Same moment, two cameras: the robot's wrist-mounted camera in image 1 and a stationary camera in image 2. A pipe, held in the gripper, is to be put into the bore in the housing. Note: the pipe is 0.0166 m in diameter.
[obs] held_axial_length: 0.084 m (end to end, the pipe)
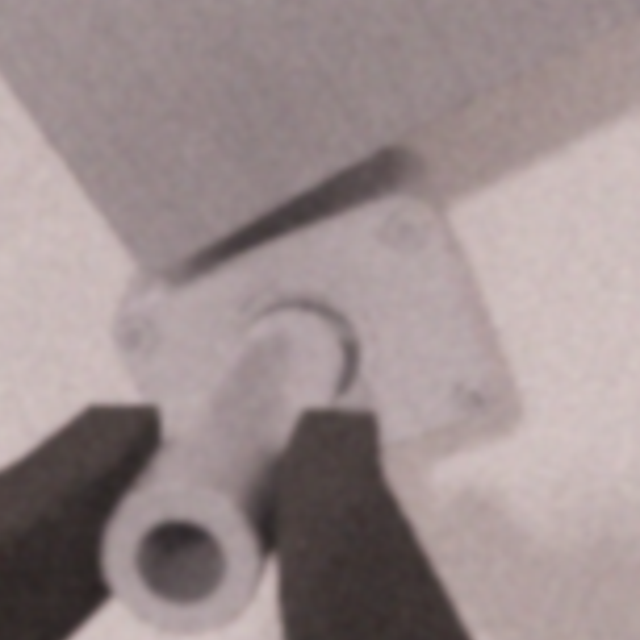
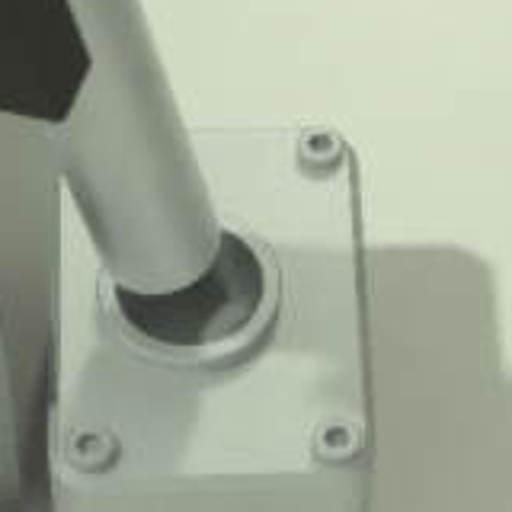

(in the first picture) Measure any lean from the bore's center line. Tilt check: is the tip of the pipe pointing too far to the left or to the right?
right

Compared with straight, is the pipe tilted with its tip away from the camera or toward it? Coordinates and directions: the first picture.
It's tilted with its tip away from the camera.

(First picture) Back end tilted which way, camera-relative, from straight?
Toward the camera.

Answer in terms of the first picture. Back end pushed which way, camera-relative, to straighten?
Away from the camera.

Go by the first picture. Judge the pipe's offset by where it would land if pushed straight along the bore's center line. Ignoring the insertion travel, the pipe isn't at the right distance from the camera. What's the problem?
It's too close to the camera.

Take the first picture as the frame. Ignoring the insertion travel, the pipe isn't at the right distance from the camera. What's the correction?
Move it farther from the camera.

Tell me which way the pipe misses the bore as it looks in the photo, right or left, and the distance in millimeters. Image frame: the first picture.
Left, 1.6 millimeters

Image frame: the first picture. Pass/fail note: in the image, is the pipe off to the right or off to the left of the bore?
Off to the left
